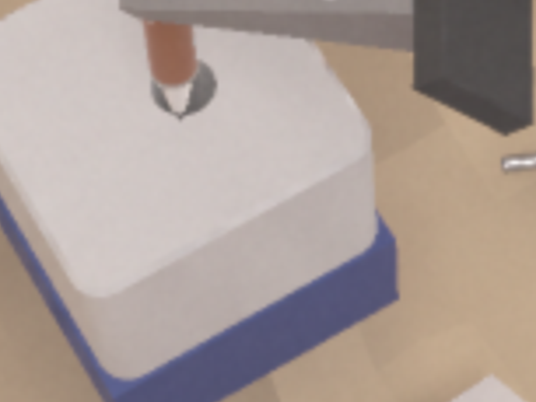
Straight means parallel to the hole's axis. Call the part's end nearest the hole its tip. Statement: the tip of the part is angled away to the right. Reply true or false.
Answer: false
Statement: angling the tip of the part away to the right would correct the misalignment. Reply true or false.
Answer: true
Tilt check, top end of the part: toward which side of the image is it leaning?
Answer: Right
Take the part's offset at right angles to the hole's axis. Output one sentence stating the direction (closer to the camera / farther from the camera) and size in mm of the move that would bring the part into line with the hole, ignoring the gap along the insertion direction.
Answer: Move it 8 mm farther from the camera.
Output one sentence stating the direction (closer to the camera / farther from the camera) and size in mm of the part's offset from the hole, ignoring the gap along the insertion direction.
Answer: The part is 8 mm closer to the camera.
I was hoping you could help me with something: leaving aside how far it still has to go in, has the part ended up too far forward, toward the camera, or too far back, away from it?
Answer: forward
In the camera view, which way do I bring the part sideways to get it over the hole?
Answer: To the right
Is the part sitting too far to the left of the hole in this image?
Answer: Yes
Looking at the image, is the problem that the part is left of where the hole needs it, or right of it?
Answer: It's left of it.
